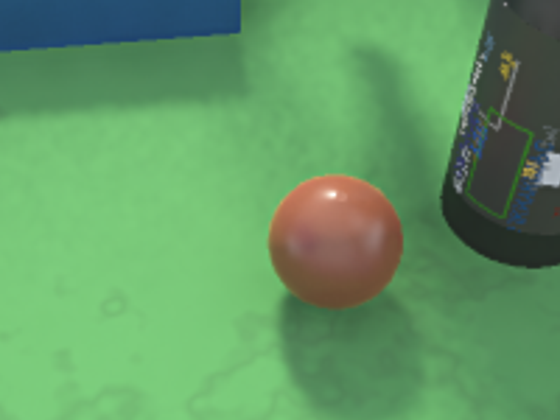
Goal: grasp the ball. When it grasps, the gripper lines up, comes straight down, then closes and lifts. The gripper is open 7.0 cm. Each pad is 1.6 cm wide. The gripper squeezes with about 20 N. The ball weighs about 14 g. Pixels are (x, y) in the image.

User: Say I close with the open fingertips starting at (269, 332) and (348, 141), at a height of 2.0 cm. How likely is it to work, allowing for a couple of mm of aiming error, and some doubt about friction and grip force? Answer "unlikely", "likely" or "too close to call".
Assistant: likely
